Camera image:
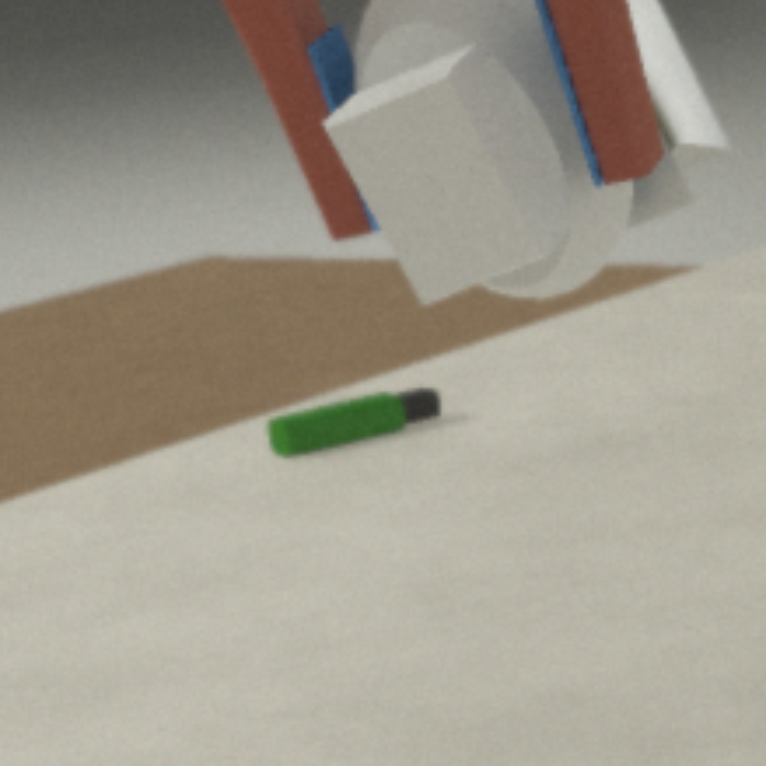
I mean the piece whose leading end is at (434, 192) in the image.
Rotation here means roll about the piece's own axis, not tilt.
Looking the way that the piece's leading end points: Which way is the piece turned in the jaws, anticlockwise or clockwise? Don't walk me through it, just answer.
Clockwise
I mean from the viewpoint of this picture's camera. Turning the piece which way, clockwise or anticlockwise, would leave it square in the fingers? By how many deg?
10° clockwise
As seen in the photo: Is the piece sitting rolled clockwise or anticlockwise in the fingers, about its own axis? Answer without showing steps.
Anticlockwise
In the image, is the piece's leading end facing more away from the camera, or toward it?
Toward
